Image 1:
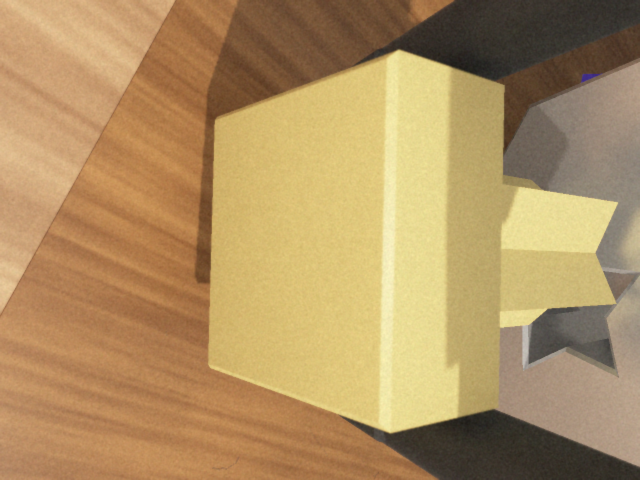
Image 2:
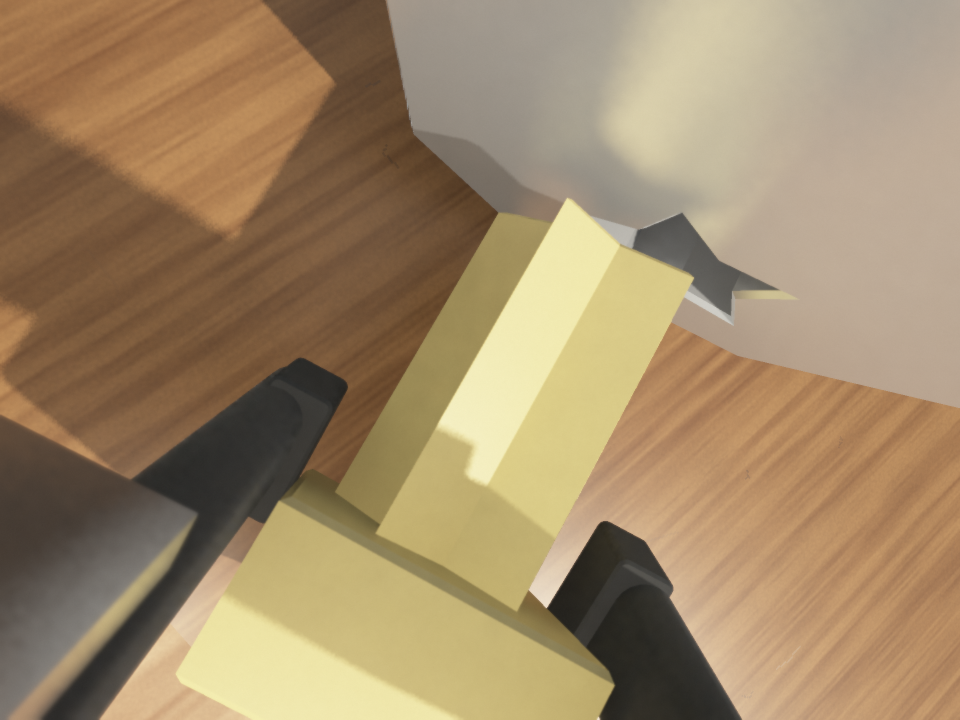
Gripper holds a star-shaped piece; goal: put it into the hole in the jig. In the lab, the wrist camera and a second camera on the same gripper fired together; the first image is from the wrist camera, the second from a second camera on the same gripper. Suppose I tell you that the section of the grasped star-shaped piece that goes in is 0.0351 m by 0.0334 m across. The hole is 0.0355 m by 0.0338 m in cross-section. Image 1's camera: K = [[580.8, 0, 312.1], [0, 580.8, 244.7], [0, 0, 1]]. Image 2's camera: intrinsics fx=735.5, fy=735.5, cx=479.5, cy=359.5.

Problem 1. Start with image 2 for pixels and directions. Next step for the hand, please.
Roll the star-shaped piece 11.7 degrees clockwise, as seen from its tail end. Move the star-shaped piece 11.9 mm right and 4.6 mm to the far side. Then slide it straight in.
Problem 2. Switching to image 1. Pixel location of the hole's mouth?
[560, 304]
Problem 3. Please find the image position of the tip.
[553, 252]
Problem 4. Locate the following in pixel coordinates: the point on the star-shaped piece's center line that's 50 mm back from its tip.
[404, 246]
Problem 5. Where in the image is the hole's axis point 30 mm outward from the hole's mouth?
[483, 313]
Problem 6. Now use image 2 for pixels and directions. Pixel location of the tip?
[599, 256]
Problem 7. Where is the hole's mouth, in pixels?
[675, 267]
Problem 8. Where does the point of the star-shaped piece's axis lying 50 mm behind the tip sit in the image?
[446, 531]
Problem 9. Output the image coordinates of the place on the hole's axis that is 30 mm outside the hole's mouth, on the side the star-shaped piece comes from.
[596, 425]
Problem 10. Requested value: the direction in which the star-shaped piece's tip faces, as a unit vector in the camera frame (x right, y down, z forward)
[0.49, -0.86, 0.15]
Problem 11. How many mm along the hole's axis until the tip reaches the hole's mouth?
5.7 mm
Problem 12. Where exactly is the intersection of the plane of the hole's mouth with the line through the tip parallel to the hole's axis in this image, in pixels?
[614, 227]
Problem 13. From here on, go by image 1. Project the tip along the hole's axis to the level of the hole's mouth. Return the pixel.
[566, 252]
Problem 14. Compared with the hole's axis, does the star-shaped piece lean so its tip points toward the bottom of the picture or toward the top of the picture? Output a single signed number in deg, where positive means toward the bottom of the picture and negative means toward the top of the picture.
1.7
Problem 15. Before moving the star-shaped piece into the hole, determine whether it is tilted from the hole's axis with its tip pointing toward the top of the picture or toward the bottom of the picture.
down
